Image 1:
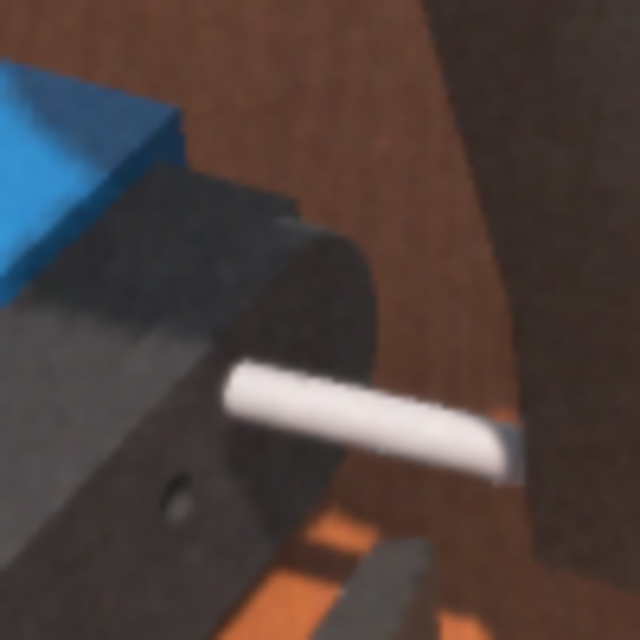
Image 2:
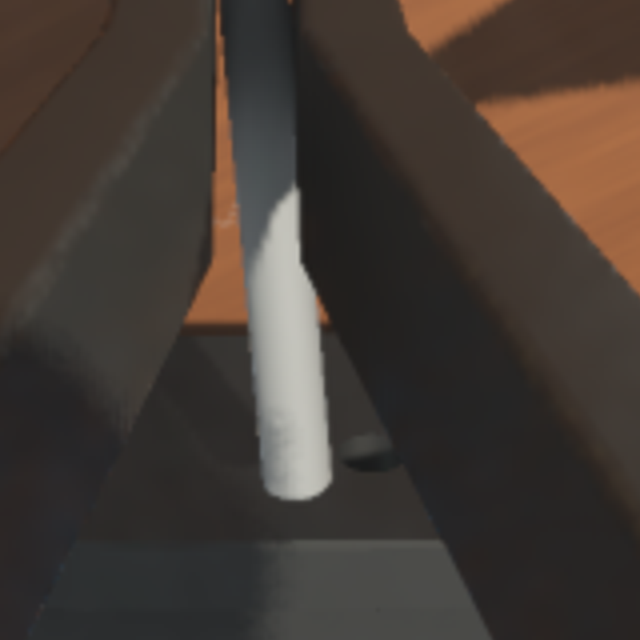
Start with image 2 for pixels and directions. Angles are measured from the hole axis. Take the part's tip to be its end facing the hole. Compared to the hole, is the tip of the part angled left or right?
Right.
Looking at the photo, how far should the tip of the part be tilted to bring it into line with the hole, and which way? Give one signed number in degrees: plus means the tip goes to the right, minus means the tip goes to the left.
-4°
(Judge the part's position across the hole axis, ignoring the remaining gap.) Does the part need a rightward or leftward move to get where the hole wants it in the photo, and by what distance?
Rightward, 5.1 mm
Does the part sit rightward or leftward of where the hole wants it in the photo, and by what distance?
Leftward, 5.1 mm
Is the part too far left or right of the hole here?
left
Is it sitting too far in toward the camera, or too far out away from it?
Too far in toward the camera
